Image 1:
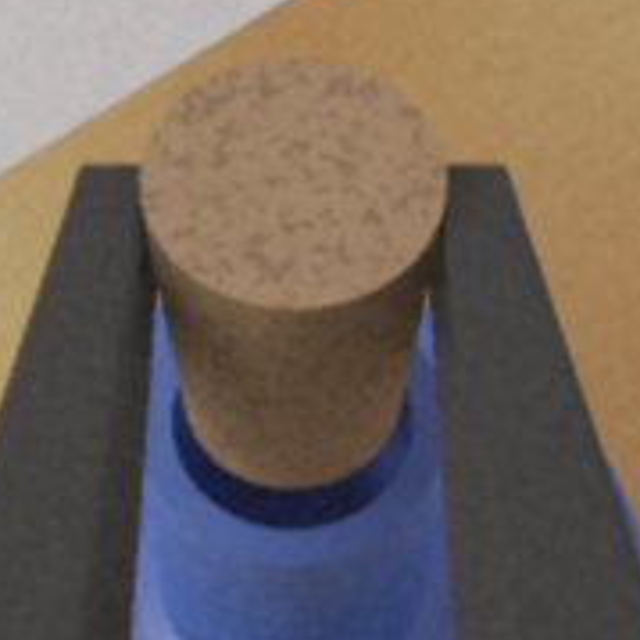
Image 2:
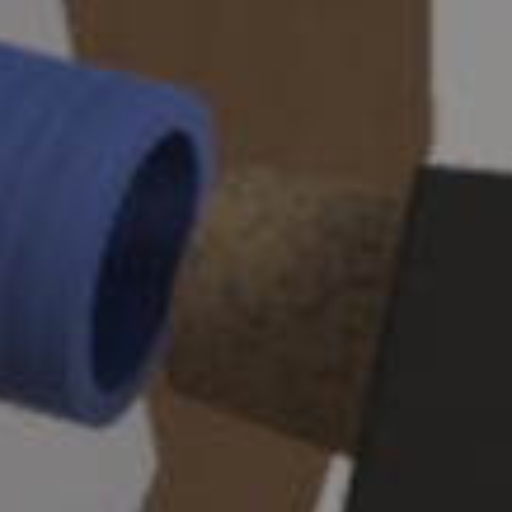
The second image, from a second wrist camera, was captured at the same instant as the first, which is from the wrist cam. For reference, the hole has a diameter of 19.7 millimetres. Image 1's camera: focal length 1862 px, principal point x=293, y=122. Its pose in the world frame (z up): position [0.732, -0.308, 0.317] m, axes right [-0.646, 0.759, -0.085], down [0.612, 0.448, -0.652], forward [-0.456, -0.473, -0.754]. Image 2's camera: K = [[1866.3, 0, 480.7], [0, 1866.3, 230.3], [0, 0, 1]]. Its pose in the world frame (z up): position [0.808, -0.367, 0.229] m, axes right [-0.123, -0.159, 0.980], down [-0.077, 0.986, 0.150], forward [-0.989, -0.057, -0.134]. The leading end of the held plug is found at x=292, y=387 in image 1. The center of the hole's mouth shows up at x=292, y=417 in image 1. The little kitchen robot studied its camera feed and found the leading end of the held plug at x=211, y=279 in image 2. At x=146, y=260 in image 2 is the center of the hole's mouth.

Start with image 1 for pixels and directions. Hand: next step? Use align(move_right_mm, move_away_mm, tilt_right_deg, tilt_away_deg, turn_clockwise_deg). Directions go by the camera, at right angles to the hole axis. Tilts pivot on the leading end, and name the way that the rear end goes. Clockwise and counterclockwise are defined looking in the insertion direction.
align(0.0, 0.1, 0, 0, 0)
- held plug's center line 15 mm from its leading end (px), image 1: x=292, y=286
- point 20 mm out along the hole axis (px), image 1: x=292, y=286
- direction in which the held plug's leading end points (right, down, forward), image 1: [0.00, 0.60, 0.80]
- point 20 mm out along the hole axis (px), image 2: x=411, y=334
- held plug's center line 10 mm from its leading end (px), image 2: x=344, y=317
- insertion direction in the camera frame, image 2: [-0.96, -0.26, 0.14]
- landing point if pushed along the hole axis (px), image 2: x=146, y=261
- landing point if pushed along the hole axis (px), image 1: x=292, y=417

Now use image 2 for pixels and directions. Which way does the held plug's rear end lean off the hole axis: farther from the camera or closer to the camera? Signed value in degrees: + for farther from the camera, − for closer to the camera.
0
